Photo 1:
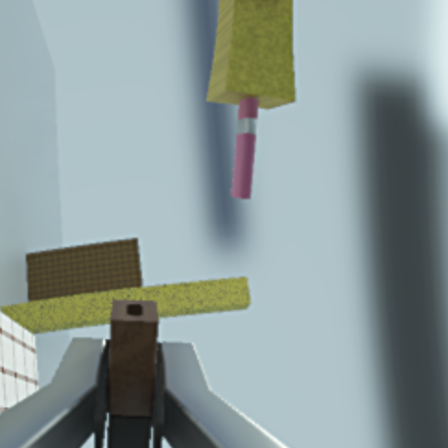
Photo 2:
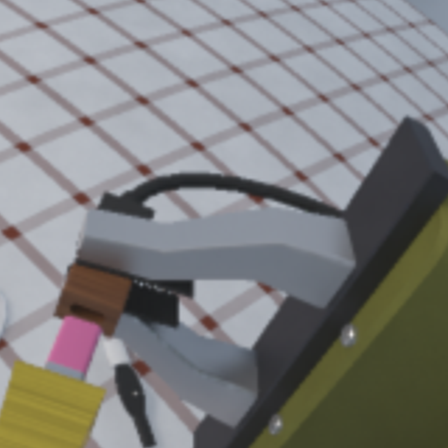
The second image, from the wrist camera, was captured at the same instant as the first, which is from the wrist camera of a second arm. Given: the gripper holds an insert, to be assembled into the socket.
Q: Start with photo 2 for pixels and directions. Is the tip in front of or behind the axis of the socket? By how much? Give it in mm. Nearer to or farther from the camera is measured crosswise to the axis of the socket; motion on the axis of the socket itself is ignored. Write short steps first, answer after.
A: Photo 2: tip at (83, 325), socket at (87, 313)
Photo 1: tip at (240, 197), socket at (134, 309)
Let g be the gap along the axis, d the offset away from photo 2's camera, and s the offset to the right in photo 2
s ≈ 0.0 mm
In photo 2 it looks 2.1 mm out along the axis: 0.68 g + 0.73 d = 2.1
In photo 1 it looks 21.3 mm out along the axis: 0.96 g - 0.29 s = 21.3
Solving: g = 22.2 mm, d = -17.8 mm
So: 17.8 mm in front
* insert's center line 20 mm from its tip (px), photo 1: (249, 89)
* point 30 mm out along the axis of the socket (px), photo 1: (143, 146)
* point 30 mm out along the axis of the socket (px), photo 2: (48, 417)
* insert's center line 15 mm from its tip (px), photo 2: (59, 385)
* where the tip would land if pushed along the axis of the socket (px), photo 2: (110, 251)
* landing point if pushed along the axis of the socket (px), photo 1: (228, 314)
